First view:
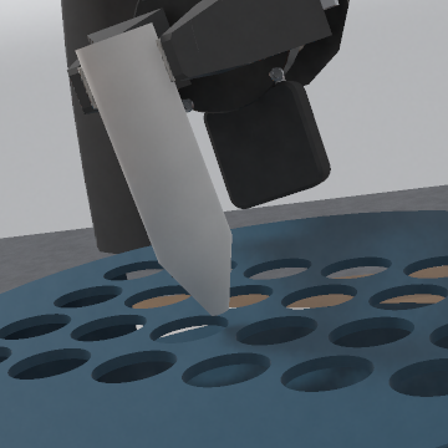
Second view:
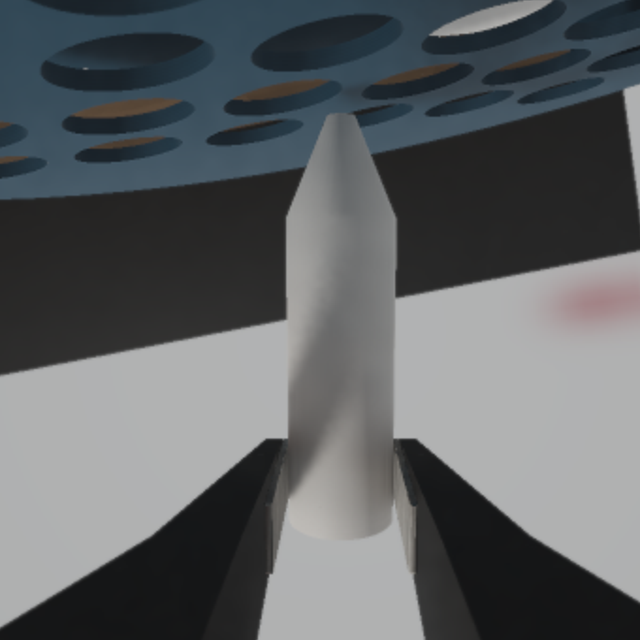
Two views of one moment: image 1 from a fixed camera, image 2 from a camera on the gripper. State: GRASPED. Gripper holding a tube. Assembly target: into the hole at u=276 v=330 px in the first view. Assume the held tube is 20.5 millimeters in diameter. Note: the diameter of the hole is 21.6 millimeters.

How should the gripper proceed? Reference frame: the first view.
Tilt the tube's back end 11 degrees right, pivoting on its tip. Shift the tube 14 mm right and 10 mm to the near side. Then slide it straight in.
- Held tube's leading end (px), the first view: (219, 311)
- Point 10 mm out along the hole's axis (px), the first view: (270, 293)
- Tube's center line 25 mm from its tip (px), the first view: (186, 225)
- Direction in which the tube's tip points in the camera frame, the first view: [0.33, 0.92, 0.20]
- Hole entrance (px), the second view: (416, 82)
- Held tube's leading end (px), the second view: (340, 115)
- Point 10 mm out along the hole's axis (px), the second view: (426, 135)
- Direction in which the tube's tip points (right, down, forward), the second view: [0.00, -0.99, -0.14]
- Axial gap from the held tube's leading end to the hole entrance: 4 mm
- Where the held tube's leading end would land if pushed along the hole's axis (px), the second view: (336, 90)
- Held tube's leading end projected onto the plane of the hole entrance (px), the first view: (222, 327)
